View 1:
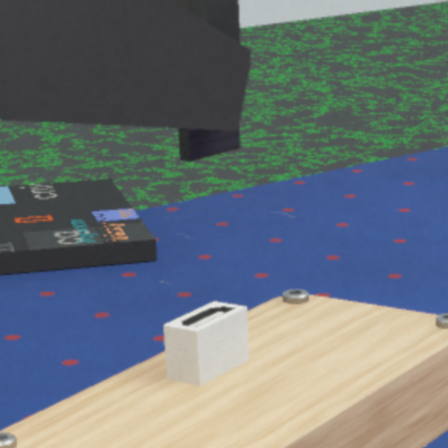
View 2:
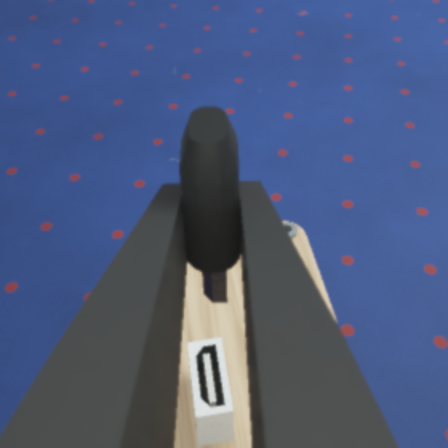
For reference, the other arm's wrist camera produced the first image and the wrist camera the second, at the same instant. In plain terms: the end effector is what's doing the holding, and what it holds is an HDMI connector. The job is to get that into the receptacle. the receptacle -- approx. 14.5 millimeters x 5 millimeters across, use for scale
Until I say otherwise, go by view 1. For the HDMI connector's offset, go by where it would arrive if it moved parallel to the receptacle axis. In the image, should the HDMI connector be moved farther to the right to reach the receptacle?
No
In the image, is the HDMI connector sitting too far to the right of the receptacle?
Yes
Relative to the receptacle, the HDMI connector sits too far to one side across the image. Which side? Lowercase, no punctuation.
right
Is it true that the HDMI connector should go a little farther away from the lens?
Yes
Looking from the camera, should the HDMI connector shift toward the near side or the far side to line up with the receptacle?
Far side
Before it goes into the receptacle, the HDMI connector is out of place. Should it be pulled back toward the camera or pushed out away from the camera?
Pushed out
